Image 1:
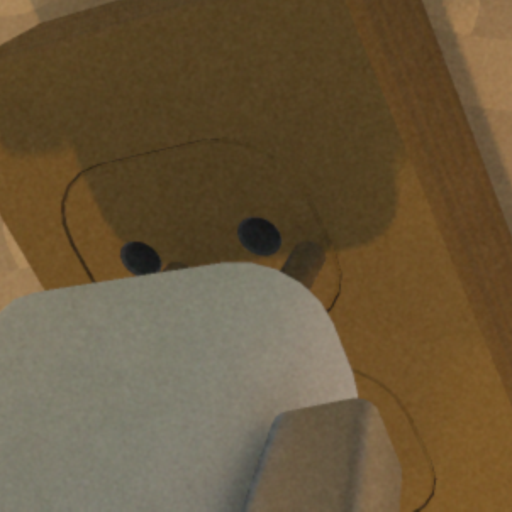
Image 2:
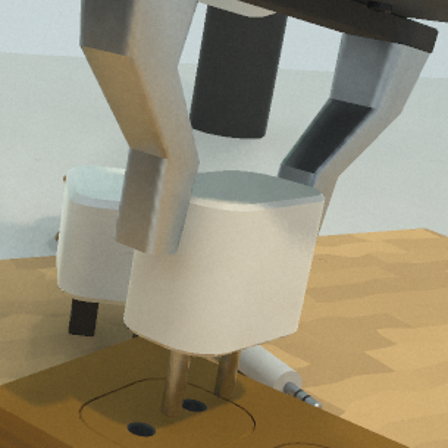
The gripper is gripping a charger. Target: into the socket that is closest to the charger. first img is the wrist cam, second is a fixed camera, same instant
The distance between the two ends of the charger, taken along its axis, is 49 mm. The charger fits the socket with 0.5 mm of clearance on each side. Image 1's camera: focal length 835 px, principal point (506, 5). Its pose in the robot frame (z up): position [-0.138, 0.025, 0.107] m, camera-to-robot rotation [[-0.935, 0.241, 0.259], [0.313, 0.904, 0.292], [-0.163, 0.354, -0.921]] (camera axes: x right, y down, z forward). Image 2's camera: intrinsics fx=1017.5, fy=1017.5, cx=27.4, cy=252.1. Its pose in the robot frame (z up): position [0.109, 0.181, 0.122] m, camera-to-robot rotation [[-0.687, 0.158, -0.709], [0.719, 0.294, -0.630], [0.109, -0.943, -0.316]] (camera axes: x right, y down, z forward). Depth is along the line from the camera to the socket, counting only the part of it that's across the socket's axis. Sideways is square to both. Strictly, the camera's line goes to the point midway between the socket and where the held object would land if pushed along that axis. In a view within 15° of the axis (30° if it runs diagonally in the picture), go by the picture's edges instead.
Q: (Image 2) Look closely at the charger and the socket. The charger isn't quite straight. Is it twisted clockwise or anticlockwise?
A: clockwise
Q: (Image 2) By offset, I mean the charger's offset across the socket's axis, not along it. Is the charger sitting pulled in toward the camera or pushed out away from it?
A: Pushed out away from the camera, 5.0 mm.
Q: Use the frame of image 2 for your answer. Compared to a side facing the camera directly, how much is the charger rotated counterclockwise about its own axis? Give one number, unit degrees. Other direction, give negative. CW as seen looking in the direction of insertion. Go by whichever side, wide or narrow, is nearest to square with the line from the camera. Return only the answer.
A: -33.2
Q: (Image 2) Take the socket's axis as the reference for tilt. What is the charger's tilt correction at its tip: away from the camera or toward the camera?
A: The tip needs 2.3° away from the camera.
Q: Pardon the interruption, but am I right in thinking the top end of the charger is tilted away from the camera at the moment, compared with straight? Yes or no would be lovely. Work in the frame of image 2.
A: Yes
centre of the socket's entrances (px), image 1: (198, 248)
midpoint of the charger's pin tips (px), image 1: (245, 262)
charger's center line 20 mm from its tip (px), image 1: (166, 376)
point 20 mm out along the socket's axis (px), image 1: (109, 358)
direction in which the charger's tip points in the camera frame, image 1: [0.13, -0.33, 0.93]
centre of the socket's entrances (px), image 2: (168, 417)
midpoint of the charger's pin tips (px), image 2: (197, 404)
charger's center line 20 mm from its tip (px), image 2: (213, 319)
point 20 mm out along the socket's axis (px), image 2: (182, 332)
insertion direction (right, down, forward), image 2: [-0.11, 0.94, 0.32]
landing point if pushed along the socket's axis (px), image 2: (195, 412)
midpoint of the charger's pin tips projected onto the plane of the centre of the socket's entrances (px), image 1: (251, 253)
